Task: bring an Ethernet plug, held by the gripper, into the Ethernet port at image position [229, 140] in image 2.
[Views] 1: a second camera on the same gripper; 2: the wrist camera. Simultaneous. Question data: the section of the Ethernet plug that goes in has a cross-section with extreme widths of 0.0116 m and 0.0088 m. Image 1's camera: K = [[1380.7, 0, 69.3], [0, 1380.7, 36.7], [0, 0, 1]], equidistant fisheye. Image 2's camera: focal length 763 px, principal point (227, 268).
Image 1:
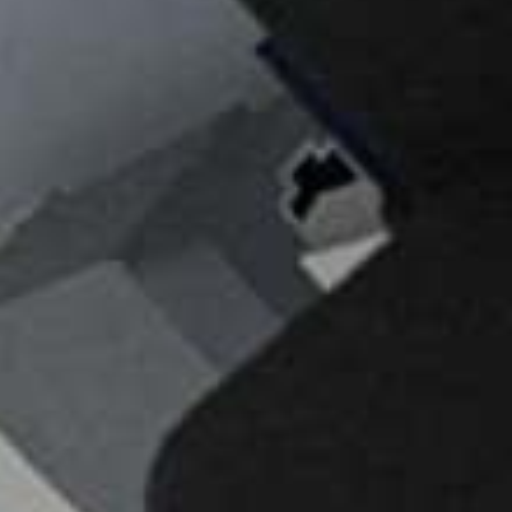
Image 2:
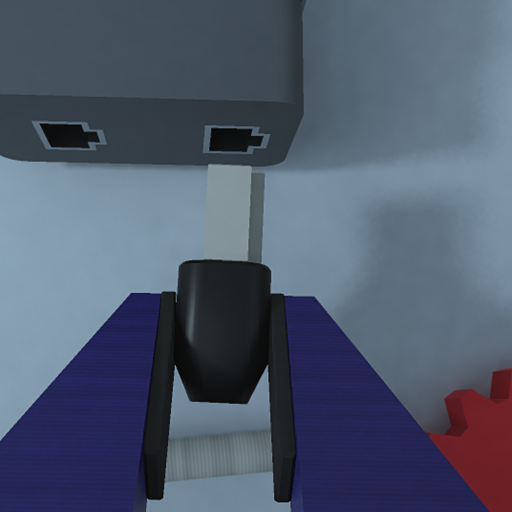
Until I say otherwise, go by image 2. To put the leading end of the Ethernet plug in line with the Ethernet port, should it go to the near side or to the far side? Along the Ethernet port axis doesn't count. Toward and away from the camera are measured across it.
far side

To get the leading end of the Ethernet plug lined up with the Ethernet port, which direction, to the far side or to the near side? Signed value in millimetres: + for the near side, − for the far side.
-11.9
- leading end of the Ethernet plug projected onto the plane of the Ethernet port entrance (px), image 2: (229, 114)
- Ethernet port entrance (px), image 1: (328, 196)
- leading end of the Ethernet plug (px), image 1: (338, 244)
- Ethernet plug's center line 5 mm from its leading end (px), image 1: (368, 235)
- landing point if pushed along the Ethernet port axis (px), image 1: (284, 264)

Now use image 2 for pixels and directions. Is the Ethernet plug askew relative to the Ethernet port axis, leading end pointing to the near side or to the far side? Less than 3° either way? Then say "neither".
neither
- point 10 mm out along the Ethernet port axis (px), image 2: (229, 194)

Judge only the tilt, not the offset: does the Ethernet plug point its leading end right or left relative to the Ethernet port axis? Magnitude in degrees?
right, 2°

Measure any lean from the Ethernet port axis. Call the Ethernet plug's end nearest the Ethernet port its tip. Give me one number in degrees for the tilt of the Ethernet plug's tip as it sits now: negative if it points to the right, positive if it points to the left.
-2°
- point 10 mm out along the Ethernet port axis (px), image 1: (380, 174)
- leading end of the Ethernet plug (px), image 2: (229, 175)
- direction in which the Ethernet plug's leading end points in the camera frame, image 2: [0.05, -0.98, 0.18]

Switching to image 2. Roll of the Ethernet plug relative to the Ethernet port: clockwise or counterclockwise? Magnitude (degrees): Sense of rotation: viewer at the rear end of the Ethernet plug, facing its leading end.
counterclockwise, 3°
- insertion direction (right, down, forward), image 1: [-0.48, 0.35, 0.81]
